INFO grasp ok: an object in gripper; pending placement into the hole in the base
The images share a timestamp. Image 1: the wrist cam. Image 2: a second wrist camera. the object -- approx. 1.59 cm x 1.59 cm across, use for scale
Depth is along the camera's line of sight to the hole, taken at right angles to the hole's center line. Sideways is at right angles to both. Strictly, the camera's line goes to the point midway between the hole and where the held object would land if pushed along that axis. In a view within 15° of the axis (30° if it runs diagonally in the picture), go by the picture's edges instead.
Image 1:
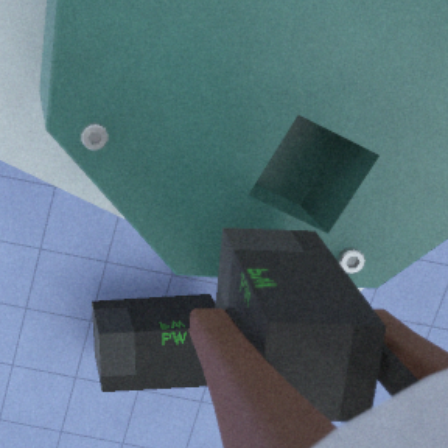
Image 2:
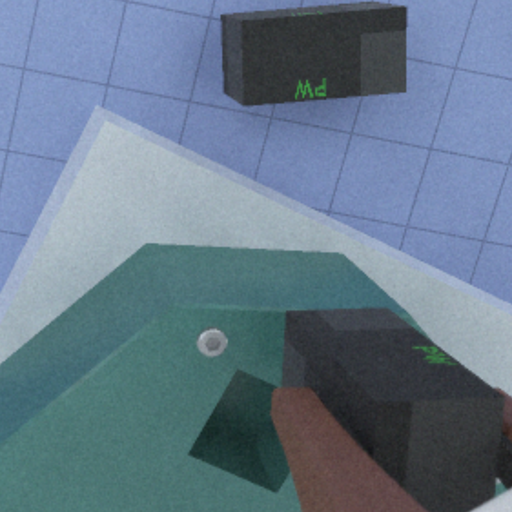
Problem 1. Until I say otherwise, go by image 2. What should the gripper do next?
Swing the object's tail end 3.8° left, pivoting on its tip. Turn it 26.1° clockwise, as seen from its tail end. Shift the object 16 mm left and 8 mm to the far side. Then push it straight in.
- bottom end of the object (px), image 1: (264, 269)
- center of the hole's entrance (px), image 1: (313, 175)
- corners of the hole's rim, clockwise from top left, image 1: (298, 114), (380, 155), (328, 233), (248, 195)
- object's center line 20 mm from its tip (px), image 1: (298, 332)
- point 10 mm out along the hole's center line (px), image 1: (336, 195)
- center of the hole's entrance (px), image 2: (257, 432)
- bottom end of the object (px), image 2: (333, 357)
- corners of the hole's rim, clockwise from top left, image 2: (237, 368), (328, 409), (277, 493), (187, 454)
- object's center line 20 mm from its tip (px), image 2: (395, 420)
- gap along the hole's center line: 6 mm
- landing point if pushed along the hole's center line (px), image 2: (320, 341)
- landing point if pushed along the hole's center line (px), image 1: (254, 255)
